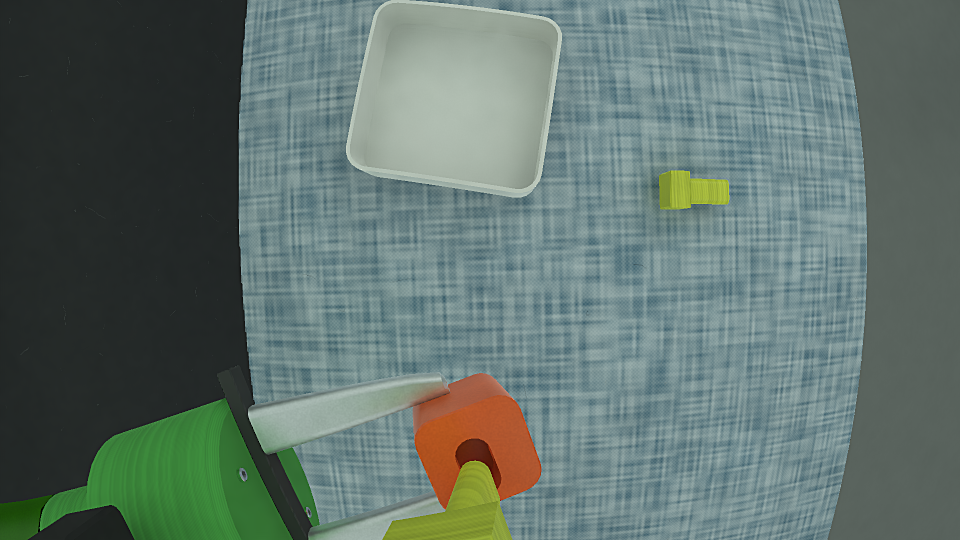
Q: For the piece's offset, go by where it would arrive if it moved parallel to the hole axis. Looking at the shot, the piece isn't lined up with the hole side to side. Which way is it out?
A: Left
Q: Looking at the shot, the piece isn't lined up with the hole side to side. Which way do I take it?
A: Right
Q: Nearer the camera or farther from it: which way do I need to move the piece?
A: Nearer the camera.
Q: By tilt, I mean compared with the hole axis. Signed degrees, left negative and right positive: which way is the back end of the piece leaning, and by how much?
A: -16°
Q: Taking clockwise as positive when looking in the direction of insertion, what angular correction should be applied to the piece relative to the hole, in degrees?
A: -2°
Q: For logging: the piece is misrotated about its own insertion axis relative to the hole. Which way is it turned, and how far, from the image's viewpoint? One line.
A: clockwise 2 degrees
